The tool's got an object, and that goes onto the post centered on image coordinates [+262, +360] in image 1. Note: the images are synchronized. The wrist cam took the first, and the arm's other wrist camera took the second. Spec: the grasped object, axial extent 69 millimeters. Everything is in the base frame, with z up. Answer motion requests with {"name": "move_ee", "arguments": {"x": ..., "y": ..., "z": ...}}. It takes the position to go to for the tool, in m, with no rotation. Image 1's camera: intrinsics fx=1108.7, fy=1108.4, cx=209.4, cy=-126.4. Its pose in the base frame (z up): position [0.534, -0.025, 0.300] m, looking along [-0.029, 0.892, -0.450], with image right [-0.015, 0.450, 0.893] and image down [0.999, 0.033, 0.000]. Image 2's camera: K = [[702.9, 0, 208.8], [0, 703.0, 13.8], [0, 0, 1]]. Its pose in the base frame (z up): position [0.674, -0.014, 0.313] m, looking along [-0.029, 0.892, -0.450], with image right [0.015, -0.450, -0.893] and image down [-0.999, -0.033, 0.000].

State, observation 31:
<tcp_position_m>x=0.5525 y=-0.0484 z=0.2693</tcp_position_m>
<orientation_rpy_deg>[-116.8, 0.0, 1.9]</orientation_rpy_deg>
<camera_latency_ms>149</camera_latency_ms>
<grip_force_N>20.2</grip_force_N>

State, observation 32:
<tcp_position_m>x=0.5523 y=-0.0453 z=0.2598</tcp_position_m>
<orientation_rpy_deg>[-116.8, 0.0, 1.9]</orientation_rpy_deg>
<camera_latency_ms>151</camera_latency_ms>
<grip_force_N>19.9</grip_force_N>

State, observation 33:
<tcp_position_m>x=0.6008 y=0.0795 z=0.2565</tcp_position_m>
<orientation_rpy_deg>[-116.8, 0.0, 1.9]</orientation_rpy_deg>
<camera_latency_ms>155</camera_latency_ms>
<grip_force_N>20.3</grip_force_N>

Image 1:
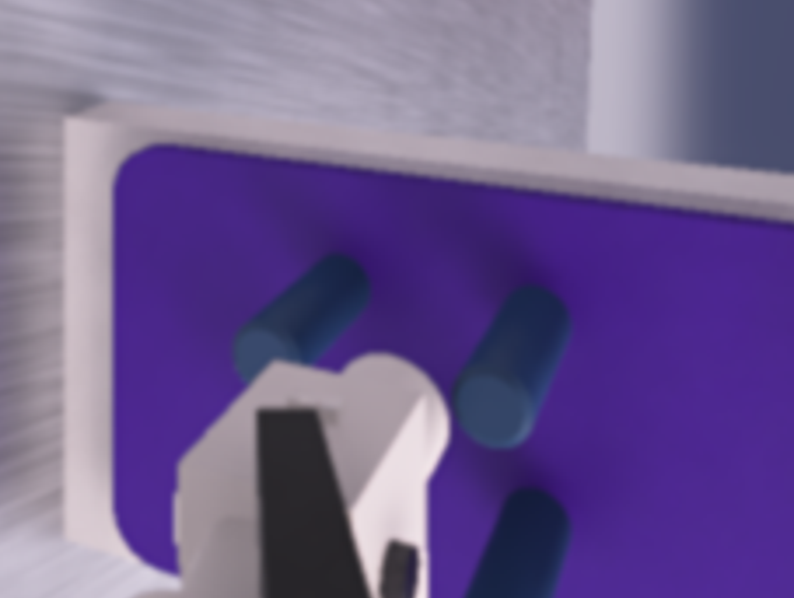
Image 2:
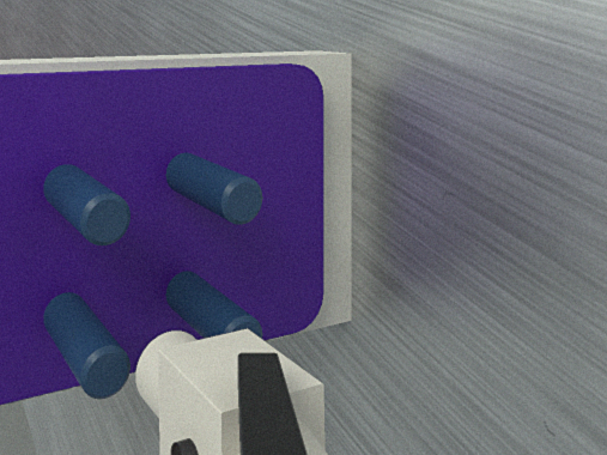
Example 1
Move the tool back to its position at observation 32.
{"name": "move_ee", "arguments": {"x": 0.5523, "y": -0.0453, "z": 0.2598}}
